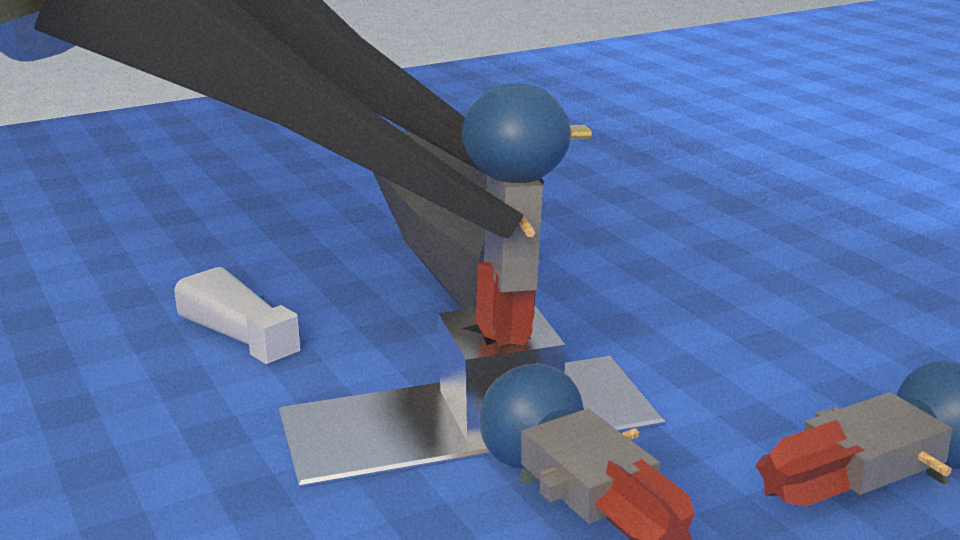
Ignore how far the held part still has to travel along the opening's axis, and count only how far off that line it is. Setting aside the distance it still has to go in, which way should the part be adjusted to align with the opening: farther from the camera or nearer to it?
Farther

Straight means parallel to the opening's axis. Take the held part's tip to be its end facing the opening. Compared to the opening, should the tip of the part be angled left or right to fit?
Right.

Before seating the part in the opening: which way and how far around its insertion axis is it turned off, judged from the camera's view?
clockwise 4°

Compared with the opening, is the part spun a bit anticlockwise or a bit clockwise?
clockwise

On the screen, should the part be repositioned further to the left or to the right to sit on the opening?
It should be repositioned further to the left.
